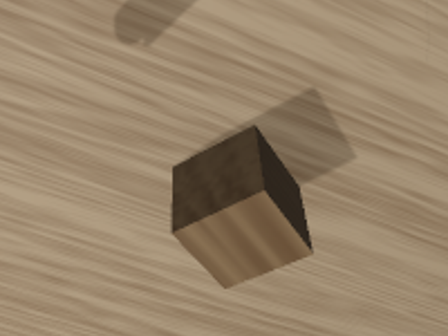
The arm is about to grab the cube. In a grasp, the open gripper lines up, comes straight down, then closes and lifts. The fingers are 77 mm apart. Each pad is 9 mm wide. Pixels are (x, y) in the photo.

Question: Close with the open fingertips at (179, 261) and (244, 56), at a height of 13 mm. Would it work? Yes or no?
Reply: No
